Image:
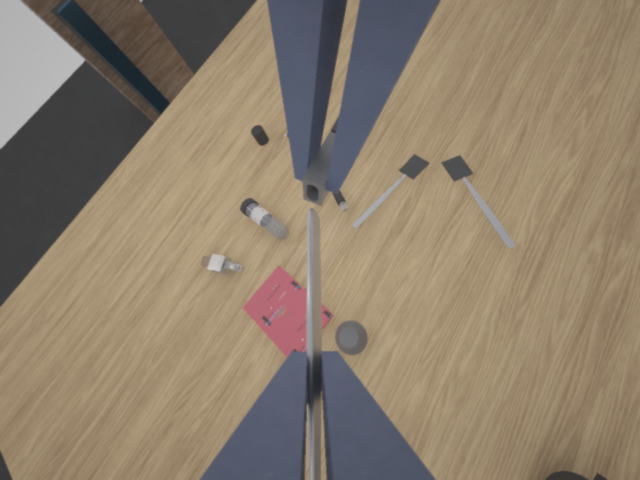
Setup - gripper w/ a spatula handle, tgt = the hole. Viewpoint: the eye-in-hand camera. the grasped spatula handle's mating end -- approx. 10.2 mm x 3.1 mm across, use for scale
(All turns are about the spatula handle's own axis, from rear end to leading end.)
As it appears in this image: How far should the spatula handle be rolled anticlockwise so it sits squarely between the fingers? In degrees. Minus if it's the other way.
-28.7
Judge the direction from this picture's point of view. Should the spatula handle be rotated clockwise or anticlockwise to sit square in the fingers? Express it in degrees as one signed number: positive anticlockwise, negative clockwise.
-28.7
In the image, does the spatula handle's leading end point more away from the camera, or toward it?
away
